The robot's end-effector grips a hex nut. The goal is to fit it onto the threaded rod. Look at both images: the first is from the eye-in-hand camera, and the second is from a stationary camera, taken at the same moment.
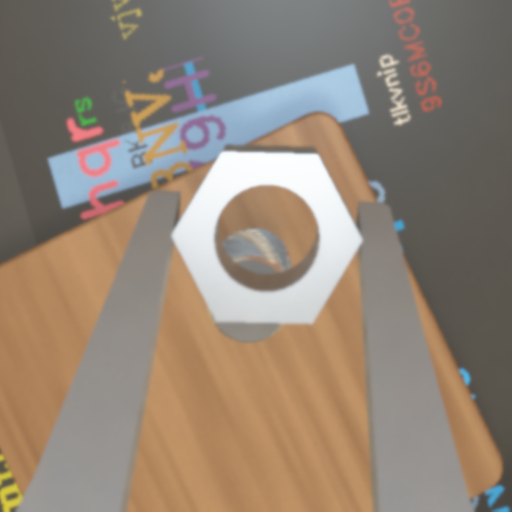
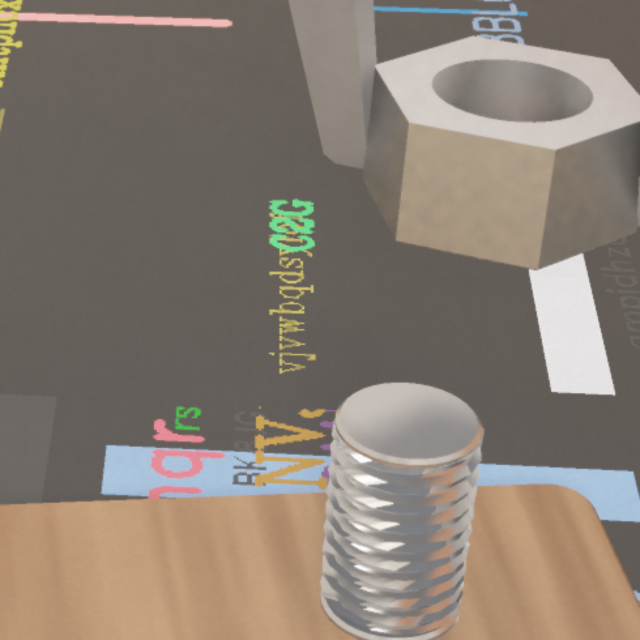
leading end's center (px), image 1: [267, 223]
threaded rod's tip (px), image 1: [249, 300]
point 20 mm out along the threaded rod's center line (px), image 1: [245, 333]
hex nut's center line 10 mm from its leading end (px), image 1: [267, 233]
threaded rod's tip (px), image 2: [408, 419]
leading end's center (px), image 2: [496, 207]
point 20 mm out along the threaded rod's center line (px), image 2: [426, 255]
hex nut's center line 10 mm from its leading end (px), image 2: [507, 121]
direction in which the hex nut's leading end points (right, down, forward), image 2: [-0.01, 0.86, 0.50]
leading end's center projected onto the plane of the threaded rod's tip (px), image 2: [479, 346]
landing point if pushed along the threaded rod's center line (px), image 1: [269, 203]
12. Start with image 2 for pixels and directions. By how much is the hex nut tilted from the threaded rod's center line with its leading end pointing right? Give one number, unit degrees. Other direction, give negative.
-1
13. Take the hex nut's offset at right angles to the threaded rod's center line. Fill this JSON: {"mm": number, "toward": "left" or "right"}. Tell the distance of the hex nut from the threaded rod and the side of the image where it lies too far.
{"mm": 6.5, "toward": "right"}
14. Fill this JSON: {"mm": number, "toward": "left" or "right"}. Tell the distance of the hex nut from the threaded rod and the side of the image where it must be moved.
{"mm": 6.5, "toward": "left"}
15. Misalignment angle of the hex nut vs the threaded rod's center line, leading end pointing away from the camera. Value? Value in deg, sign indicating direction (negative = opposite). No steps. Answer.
-3
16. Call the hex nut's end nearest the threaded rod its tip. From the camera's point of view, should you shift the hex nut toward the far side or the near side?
The near side
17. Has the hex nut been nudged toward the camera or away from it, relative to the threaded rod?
Away from it
